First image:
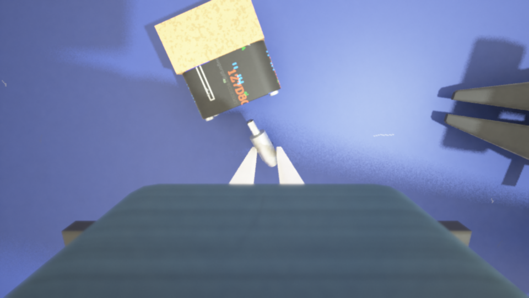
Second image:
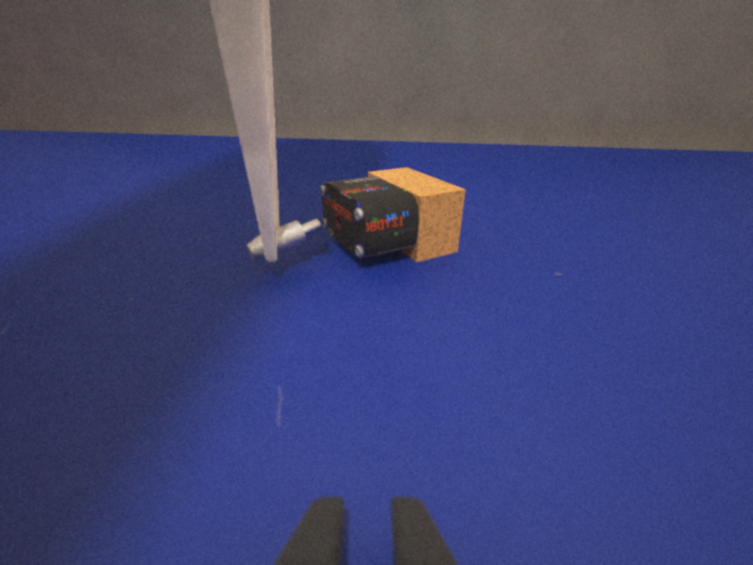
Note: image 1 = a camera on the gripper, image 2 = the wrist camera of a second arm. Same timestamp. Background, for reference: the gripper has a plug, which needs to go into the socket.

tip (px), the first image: [249, 120]
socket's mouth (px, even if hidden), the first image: [237, 105]
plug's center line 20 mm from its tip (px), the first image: [263, 144]
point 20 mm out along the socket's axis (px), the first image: [248, 132]
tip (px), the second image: [319, 223]
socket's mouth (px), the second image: [338, 221]
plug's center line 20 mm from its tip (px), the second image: [283, 238]
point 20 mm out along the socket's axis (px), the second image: [302, 228]
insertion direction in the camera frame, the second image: [0.88, -0.23, 0.42]
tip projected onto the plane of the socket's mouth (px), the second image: [341, 219]
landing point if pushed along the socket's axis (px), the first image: [242, 103]
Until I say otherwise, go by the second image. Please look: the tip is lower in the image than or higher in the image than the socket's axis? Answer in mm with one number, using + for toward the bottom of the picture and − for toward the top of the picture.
-0.8
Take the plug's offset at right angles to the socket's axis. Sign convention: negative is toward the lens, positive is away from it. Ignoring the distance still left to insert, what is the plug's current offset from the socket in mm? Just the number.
-4.7
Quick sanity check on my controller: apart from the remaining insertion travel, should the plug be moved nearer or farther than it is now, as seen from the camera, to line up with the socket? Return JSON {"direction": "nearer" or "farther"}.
{"direction": "farther"}
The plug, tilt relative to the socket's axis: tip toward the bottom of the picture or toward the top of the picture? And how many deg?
12° up
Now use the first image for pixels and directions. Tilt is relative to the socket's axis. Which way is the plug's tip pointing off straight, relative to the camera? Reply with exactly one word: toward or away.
toward
